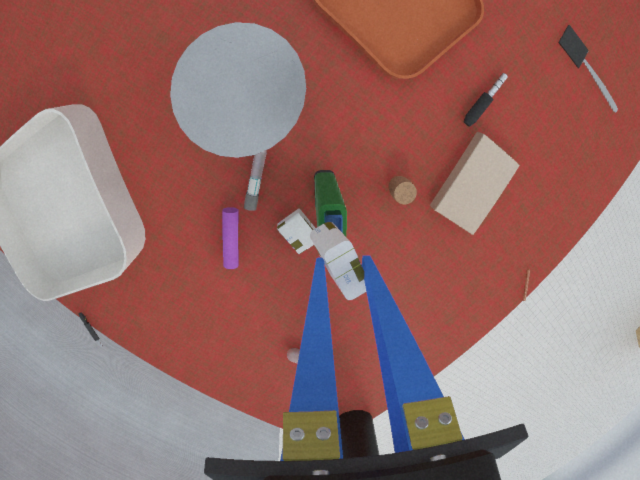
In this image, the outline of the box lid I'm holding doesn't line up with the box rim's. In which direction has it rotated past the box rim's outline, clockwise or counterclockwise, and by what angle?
Counterclockwise, 24°.

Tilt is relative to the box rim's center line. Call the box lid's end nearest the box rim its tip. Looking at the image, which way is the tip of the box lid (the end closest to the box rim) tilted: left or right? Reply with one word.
left

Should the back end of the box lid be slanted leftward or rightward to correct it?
It should be slanted leftward.

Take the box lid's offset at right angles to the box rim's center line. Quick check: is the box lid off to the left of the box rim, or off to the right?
It's off to the left.

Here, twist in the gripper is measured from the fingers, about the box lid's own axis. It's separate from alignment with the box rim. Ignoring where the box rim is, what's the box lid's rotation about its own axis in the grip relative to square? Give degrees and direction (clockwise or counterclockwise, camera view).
23° counterclockwise

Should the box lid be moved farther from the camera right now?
Yes
